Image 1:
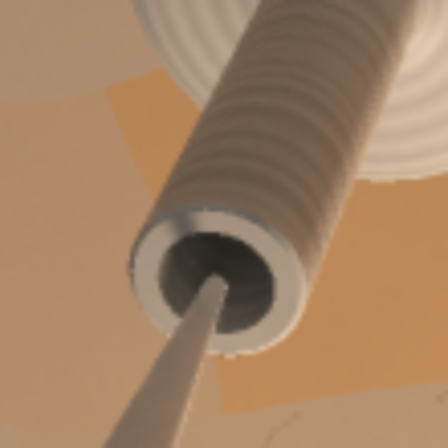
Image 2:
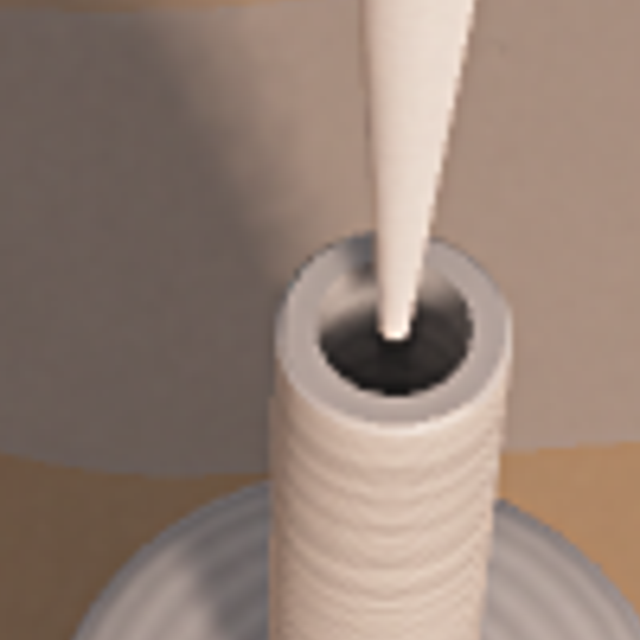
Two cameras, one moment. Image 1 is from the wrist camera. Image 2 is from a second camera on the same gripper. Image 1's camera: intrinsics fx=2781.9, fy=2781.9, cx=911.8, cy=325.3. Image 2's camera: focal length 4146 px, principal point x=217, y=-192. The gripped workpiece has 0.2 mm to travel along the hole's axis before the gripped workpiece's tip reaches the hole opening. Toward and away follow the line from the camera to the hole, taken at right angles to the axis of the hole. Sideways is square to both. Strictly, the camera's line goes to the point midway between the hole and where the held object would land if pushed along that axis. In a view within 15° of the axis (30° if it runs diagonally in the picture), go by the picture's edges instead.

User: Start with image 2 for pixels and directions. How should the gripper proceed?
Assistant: It's lined up and straight, so push it straight in.
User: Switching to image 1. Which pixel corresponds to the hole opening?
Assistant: x=216, y=283
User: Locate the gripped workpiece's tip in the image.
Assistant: x=216, y=285
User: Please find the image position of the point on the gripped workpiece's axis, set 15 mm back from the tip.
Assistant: x=158, y=409
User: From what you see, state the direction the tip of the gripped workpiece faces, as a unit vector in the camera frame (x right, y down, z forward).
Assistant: [0.02, -0.52, 0.85]
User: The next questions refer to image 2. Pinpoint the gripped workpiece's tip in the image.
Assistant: x=394, y=326
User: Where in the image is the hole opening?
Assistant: x=394, y=327
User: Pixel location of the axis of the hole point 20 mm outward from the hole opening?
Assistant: x=409, y=102
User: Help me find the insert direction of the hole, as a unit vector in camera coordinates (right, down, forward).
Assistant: [0.00, 0.61, 0.80]
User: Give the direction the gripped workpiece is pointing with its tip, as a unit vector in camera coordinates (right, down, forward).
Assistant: [0.00, 0.60, 0.80]
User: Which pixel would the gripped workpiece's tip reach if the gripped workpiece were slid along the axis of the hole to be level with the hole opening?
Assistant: x=394, y=328
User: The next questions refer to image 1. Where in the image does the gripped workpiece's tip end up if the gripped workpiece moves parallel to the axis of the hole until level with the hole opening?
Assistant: x=216, y=283
